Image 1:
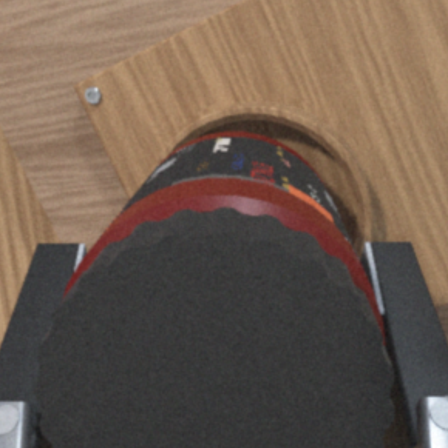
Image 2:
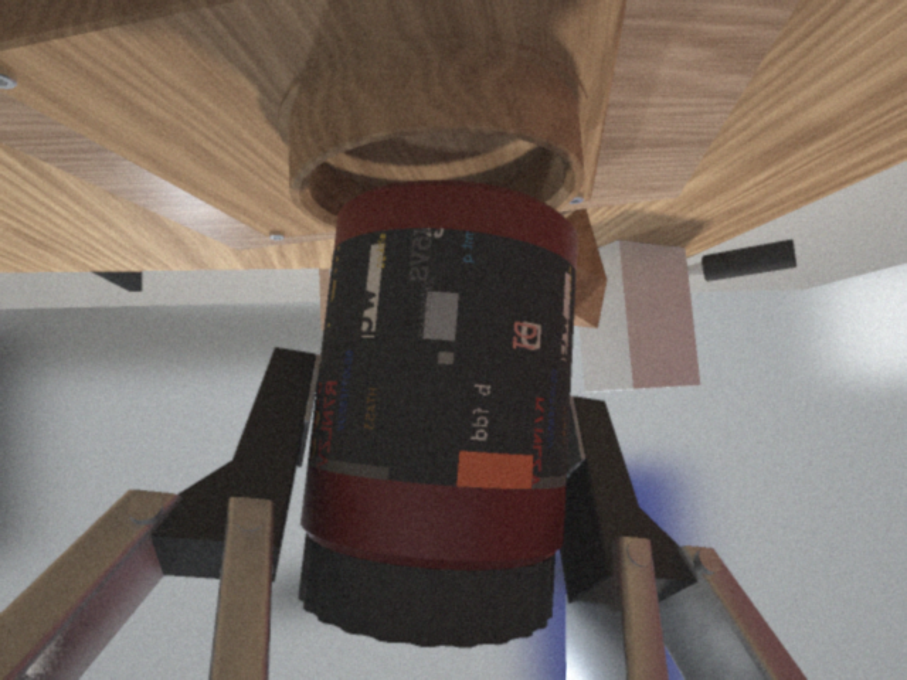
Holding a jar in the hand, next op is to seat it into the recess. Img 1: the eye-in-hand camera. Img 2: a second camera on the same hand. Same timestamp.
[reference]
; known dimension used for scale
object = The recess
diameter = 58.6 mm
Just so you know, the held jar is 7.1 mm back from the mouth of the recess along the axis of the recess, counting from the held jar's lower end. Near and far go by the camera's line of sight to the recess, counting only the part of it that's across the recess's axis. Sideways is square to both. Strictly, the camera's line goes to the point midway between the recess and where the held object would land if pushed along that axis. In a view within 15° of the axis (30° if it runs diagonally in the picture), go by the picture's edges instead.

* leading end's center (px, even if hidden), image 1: (235, 229)
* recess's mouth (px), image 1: (253, 222)
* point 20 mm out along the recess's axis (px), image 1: (241, 245)
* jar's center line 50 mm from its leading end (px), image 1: (224, 308)
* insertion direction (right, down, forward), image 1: [0.18, -0.26, 0.95]
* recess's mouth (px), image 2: (438, 199)
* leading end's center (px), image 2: (457, 229)
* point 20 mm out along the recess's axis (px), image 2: (443, 283)
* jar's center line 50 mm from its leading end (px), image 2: (439, 447)
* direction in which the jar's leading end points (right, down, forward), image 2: [0.08, -0.98, 0.15]
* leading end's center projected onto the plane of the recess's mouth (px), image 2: (455, 200)
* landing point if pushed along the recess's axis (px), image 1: (239, 221)
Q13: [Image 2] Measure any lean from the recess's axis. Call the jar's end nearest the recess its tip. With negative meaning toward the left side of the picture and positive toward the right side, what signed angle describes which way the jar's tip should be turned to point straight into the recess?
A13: -8°
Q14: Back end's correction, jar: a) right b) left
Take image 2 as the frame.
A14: a
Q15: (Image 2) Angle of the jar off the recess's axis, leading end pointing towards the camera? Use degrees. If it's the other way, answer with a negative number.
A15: -3
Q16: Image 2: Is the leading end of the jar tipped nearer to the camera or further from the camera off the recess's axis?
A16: further
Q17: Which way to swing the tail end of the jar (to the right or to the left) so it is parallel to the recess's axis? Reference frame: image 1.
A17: left
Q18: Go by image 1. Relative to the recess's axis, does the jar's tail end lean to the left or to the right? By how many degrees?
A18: right, 8°
